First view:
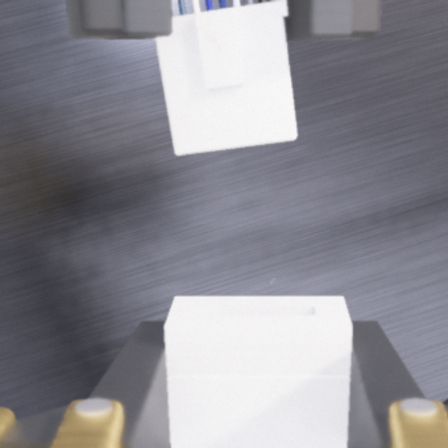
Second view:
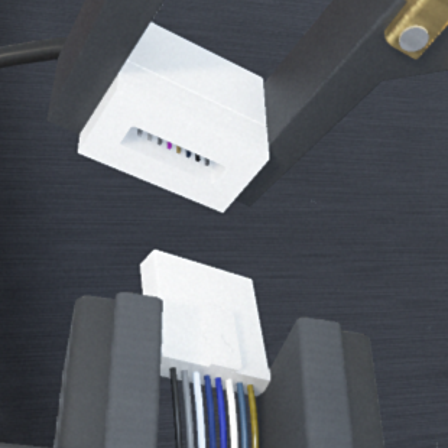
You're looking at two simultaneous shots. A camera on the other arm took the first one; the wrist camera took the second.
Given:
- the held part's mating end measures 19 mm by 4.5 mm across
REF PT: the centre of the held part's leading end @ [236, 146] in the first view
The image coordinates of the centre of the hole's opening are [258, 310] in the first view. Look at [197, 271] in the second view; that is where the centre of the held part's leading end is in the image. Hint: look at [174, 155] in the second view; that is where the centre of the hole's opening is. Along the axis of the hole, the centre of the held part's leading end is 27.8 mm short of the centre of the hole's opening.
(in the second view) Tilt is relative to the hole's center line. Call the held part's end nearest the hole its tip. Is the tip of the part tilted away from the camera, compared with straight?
No
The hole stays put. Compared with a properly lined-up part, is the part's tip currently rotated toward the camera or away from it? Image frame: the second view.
The tip is rotated 4° toward the camera.
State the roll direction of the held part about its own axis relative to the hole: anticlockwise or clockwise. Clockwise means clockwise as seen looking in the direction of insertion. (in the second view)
clockwise
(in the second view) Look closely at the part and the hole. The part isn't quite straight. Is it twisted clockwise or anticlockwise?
clockwise
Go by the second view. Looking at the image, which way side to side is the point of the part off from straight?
Left
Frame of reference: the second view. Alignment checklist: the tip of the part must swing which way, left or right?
right
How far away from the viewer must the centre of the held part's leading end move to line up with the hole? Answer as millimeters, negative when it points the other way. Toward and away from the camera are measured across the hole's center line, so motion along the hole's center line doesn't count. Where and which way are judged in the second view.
1
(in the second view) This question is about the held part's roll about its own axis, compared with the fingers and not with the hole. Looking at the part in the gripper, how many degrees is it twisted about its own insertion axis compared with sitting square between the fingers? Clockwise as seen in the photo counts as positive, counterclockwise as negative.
21°
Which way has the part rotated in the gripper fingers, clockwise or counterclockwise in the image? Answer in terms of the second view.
Clockwise
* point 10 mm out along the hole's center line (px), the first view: [258, 253]
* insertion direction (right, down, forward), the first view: [0.00, 0.92, 0.39]
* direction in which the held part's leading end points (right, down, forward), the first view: [0.13, 0.91, 0.38]
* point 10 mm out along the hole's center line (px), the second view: [173, 194]
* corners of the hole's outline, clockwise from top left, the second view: [131, 125], [227, 167], [213, 184], [119, 144]
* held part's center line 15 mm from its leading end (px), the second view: [208, 351]
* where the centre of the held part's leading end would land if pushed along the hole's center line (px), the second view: [197, 153]
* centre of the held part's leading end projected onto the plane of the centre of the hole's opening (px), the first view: [238, 315]
